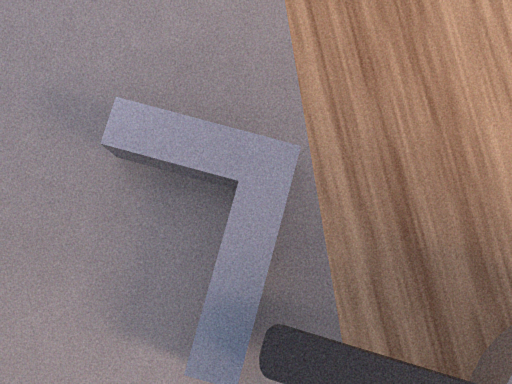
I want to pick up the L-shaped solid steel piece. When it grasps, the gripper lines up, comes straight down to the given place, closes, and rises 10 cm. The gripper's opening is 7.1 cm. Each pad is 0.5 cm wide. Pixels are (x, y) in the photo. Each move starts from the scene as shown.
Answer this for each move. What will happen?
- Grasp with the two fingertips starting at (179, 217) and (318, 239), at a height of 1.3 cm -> It's held firmly, and lifts cleanly.
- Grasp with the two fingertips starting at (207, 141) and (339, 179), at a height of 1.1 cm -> A finger hits the L-shaped solid steel piece on the way in.
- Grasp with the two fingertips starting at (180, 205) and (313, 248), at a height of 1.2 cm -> It's held firmly, and lifts cleanly.
